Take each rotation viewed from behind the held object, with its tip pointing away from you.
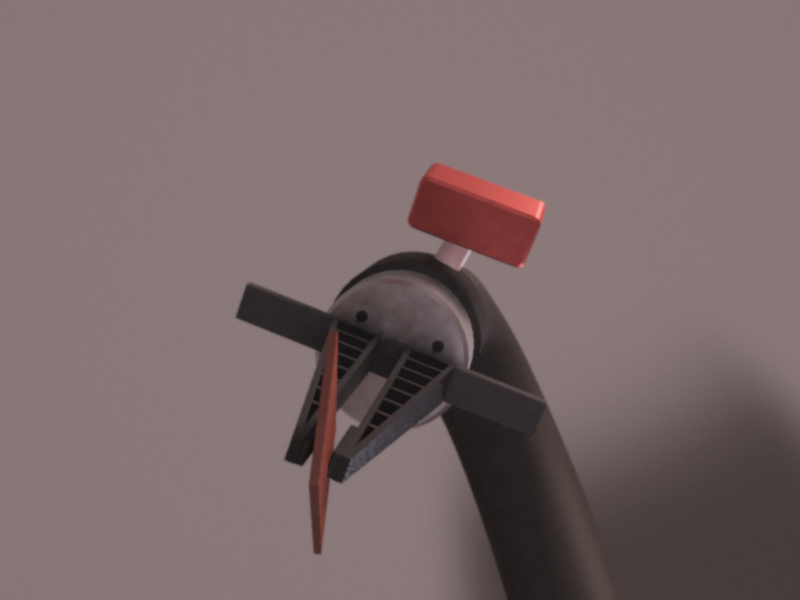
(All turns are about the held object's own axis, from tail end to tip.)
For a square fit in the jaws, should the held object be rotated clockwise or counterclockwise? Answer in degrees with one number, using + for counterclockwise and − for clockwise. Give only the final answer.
17
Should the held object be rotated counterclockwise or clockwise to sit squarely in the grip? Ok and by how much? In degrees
counterclockwise, 17°
